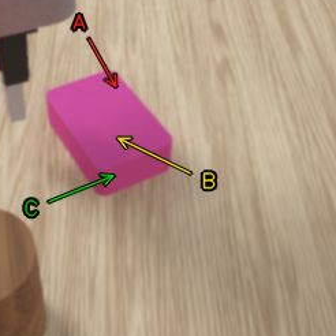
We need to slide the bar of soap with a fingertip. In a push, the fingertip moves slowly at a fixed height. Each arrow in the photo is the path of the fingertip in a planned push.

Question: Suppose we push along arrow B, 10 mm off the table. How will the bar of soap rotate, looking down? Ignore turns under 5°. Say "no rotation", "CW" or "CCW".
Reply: no rotation
